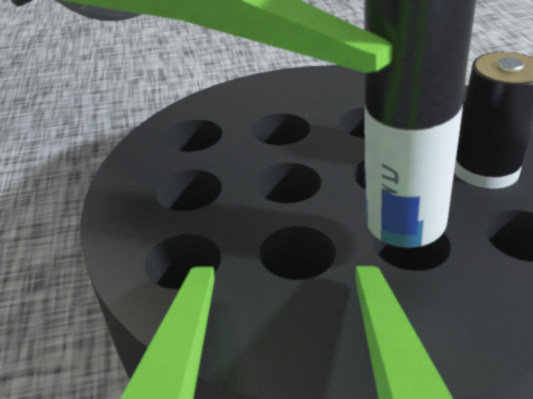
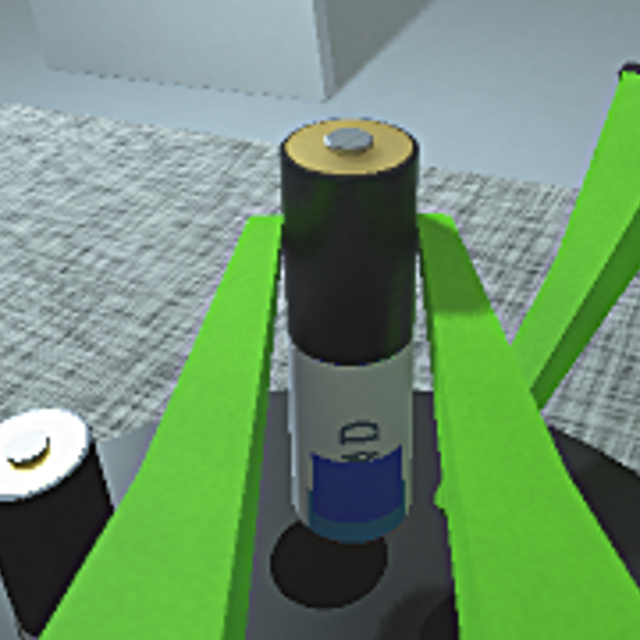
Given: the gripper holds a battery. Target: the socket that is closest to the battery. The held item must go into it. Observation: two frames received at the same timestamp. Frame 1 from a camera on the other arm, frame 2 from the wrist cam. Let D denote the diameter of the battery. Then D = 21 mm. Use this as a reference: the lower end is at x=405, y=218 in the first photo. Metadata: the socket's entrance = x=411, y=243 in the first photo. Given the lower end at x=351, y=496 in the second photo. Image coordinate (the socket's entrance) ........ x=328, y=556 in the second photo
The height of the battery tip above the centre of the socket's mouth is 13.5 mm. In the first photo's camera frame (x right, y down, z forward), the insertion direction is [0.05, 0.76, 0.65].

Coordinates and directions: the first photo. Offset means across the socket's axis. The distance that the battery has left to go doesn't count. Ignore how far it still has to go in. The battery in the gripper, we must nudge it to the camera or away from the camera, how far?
Away from the camera, 5 mm.

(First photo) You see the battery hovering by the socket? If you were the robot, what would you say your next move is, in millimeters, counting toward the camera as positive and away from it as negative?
-5 mm

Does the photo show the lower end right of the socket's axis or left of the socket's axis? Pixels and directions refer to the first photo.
left

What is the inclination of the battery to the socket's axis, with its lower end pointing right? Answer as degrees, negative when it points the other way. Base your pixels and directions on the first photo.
3

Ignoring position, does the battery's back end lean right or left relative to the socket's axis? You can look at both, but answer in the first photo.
left

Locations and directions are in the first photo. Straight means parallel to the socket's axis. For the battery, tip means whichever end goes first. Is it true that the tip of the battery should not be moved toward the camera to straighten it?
No

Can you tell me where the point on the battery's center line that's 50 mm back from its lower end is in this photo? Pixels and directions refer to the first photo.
x=415, y=50

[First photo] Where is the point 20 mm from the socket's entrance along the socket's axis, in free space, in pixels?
x=419, y=188

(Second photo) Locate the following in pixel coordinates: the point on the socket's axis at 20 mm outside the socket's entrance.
x=315, y=475

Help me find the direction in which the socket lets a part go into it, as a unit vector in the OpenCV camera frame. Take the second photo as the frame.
[0.12, 0.90, 0.41]

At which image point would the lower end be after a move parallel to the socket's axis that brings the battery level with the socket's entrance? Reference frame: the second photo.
x=359, y=550

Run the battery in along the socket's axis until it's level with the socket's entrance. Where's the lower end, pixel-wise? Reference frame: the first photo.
x=400, y=254

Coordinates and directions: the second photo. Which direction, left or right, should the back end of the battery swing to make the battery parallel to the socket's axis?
left

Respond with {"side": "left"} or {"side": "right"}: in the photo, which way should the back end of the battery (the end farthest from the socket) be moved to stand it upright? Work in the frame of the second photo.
{"side": "left"}

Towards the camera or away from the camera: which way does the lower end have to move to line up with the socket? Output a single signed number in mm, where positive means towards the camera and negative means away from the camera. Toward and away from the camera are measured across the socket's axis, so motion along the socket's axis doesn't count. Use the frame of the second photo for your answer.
0
